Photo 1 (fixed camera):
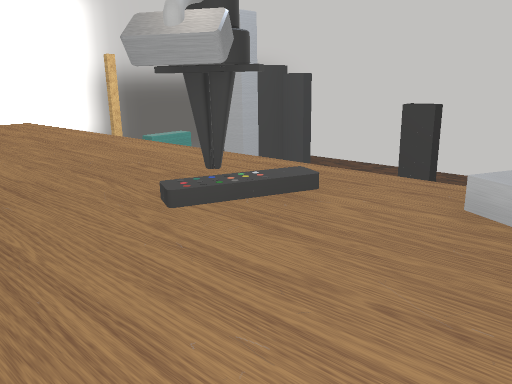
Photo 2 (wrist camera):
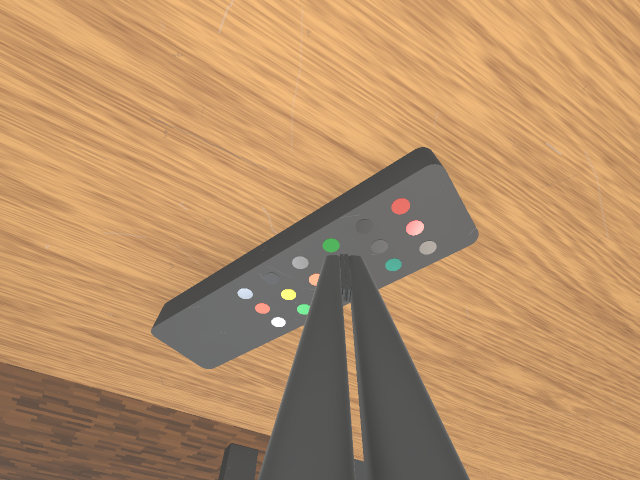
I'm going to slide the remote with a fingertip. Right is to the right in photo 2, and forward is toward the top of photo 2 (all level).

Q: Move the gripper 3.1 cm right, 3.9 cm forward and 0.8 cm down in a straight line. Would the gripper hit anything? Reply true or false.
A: false
